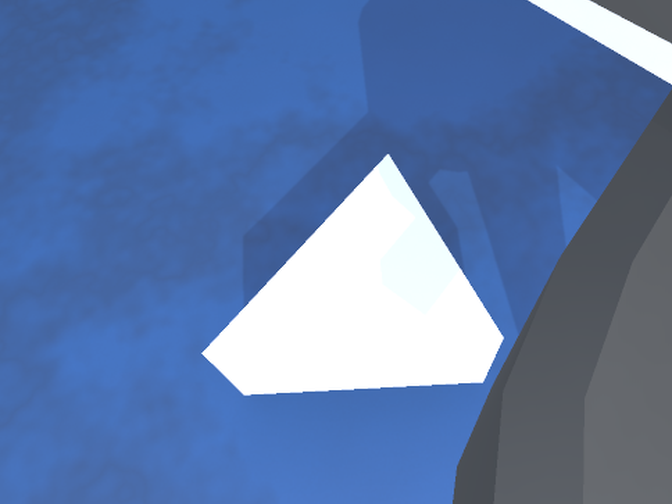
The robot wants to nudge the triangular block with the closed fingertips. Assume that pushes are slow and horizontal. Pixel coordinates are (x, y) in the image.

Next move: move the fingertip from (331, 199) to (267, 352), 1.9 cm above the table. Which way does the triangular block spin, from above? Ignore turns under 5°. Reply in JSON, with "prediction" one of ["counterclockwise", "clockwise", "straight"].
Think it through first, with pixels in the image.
In the image, it goes mostly down.
The center of mass is at (370, 303).
The push's line passes left of the center of mass.
Pushing down, left of the center of mass, turns it counterclockwise.
Answer: {"prediction": "counterclockwise"}
